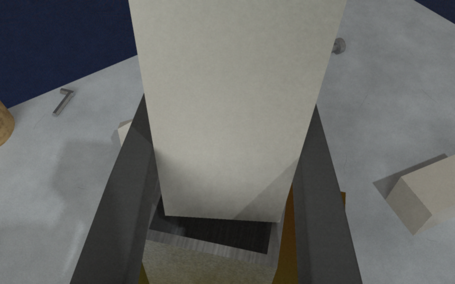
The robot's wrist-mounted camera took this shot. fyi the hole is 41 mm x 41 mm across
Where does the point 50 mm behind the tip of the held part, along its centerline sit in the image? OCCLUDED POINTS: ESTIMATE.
(231, 73)
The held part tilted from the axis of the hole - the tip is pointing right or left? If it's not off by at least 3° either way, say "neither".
neither
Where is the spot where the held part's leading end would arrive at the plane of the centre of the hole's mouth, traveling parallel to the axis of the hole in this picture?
(225, 171)
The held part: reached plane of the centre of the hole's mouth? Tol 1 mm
yes
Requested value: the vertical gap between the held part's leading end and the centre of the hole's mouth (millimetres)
0.2 mm
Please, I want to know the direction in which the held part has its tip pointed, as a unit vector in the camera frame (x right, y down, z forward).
[-0.03, 0.62, 0.79]
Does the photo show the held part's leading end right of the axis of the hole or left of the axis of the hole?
right
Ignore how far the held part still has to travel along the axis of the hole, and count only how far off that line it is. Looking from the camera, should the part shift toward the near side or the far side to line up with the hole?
Near side
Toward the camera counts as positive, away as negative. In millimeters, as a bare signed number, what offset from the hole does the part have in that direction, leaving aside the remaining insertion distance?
-8.4
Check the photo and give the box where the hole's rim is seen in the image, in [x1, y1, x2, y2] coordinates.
[148, 138, 282, 254]
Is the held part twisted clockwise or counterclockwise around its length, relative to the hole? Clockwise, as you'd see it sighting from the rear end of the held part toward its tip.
counterclockwise
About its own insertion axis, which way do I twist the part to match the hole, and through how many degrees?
Clockwise, through 9 degrees.
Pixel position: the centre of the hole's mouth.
(220, 190)
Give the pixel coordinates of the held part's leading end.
(225, 171)
